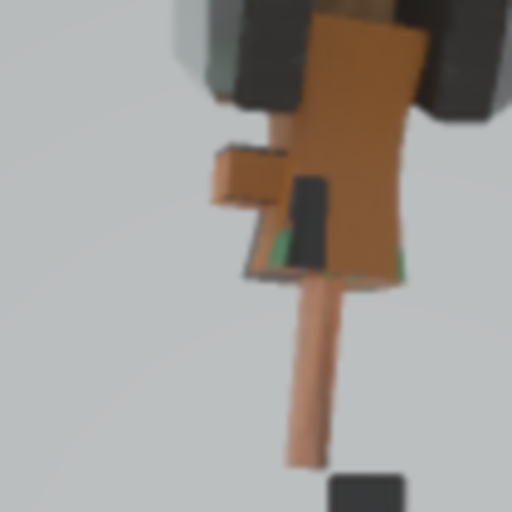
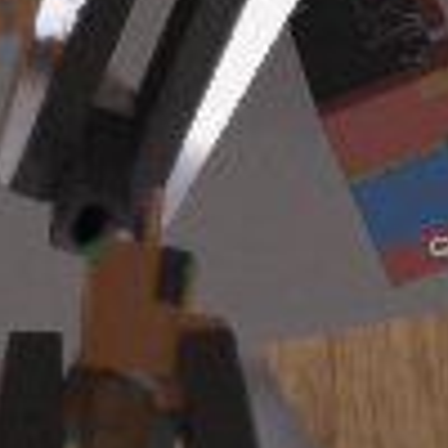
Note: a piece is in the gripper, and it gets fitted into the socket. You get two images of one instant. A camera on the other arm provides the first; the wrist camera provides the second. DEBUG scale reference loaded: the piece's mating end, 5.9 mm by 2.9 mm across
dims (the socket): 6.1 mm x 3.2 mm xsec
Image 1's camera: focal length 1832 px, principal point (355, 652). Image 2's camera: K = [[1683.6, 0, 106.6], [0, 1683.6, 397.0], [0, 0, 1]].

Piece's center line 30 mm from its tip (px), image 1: (337, 103)
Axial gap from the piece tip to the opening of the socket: 0.3 mm
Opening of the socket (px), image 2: (89, 226)
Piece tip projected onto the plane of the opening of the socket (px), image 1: (305, 472)
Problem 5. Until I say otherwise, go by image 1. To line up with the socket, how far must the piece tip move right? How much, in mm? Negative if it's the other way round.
5.2
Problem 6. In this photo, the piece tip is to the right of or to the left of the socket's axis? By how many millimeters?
Left, 5.2 mm
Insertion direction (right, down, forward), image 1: [0.00, 0.99, 0.10]
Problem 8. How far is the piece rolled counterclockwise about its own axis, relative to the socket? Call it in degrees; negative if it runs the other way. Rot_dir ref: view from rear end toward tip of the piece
17
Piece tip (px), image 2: (150, 206)
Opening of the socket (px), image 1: (366, 472)
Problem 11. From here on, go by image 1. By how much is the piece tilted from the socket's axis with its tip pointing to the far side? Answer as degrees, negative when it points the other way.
0
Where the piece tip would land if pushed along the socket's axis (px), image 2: (150, 204)
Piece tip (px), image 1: (305, 469)
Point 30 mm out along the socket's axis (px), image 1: (367, 118)
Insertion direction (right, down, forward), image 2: [0.02, -0.70, 0.71]
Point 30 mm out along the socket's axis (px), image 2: (82, 413)
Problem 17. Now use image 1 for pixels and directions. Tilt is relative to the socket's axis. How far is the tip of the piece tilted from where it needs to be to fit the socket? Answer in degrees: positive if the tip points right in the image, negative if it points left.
-5°
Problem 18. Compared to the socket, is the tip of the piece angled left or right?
Left.
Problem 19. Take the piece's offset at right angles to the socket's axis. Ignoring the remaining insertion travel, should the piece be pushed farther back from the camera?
Yes.
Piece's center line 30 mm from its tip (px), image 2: (124, 386)
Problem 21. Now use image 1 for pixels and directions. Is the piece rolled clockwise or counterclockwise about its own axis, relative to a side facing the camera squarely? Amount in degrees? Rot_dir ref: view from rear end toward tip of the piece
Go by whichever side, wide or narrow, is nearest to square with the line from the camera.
Can't tell exactly from this view: probably between 7° counterclockwise and 40° counterclockwise. I'd look again from closer, or from another side.
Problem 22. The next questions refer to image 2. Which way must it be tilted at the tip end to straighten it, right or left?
left
